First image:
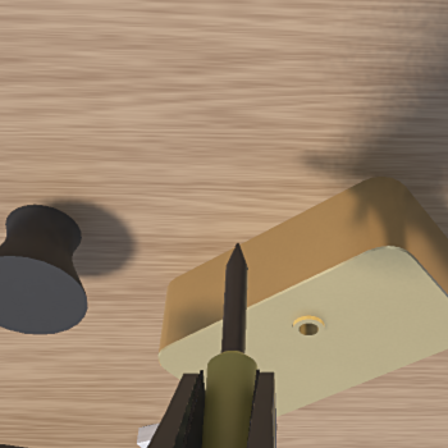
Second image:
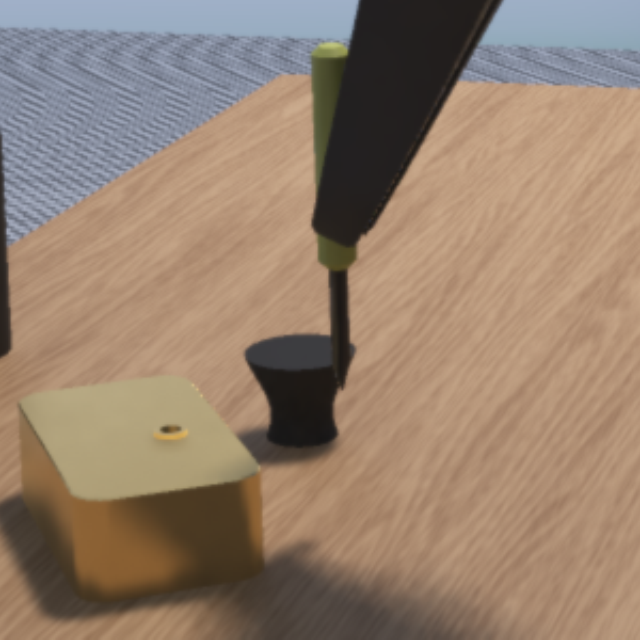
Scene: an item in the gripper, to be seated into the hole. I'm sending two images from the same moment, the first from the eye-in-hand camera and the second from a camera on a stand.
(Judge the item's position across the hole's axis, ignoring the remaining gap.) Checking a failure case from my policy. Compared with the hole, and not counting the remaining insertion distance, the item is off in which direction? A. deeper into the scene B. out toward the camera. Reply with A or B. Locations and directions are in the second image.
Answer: A
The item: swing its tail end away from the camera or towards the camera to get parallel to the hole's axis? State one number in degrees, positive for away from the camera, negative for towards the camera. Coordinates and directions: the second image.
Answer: 1
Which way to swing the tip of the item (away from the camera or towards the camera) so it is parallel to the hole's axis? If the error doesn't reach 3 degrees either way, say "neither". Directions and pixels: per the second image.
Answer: neither
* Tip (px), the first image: [237, 243]
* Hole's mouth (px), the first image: [308, 329]
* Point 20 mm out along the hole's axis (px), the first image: [309, 390]
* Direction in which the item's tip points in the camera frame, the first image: [-0.04, -0.77, 0.63]
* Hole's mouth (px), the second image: [170, 429]
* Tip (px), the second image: [342, 389]
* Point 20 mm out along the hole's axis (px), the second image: [167, 353]
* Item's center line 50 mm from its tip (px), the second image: [335, 200]
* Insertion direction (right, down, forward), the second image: [0.02, 0.99, 0.13]
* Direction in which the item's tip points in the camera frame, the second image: [0.03, 0.99, 0.15]
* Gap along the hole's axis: 7.8 mm
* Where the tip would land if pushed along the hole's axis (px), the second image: [343, 418]
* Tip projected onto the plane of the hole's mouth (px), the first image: [239, 219]
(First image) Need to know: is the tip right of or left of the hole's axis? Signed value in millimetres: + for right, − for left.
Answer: -17.9
